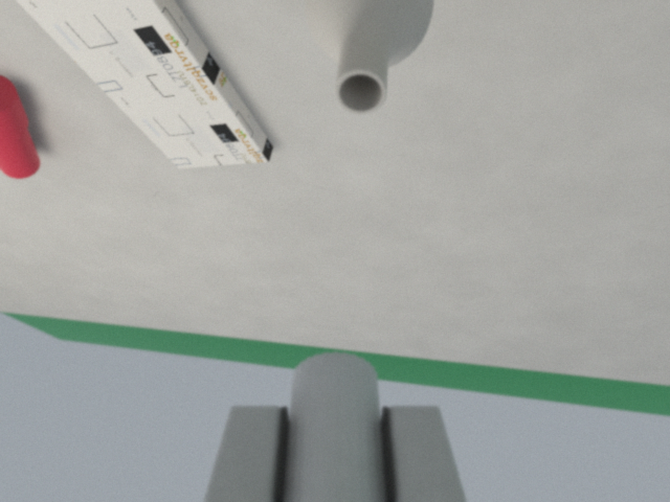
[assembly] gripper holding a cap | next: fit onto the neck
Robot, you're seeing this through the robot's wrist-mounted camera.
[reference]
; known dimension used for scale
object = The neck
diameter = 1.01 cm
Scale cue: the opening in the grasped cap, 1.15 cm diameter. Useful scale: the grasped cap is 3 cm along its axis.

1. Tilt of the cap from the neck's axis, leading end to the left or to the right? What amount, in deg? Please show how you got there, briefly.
Leading end at (334, 378)
20 mm back along its center line: (334, 482)
If it were straight, that would be at (324, 490)
The difference has a component of 9.5 px to the right
At about 6.07 px/mm, that's 9.5 / 6.07 = 1.6 mm
Its rear end leans asin(1.6 / 20) = 5° that way, so its leading end points to the left
Answer: left, 5°
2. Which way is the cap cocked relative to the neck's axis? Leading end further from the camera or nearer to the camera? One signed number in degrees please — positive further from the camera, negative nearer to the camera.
11
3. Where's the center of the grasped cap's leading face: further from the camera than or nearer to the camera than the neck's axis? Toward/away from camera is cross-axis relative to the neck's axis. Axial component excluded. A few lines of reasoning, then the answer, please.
Leading end at (334, 378), neck at (360, 93)
Gap along the axis ≈ 43.8 mm
Pushed straight on, it lands at (350, 211)
Its miss has a component of 116.8 px further from the camera
Scale that way ≈ 3.48 px/mm
Offset = 116.8 / 3.48 = 33.6 mm
Answer: further
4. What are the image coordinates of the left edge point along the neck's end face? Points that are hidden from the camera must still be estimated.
(334, 91)
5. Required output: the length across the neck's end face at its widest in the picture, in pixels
52 px
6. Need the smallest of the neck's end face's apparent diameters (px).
45 px
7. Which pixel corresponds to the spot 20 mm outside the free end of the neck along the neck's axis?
(353, 163)
